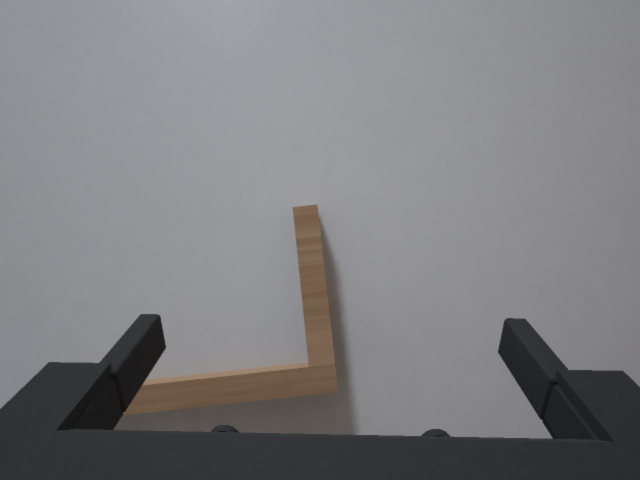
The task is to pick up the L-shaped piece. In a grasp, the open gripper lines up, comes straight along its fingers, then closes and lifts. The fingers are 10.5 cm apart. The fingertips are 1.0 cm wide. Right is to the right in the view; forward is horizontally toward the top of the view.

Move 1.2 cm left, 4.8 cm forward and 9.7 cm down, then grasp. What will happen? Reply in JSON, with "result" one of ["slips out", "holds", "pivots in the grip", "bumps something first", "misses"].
{"result": "holds"}

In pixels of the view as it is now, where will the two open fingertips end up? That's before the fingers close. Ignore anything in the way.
[219, 233] and [399, 234]

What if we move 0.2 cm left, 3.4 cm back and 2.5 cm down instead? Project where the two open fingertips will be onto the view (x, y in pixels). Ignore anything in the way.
[183, 419] and [471, 425]

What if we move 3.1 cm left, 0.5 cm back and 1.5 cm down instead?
[94, 340] and [392, 344]
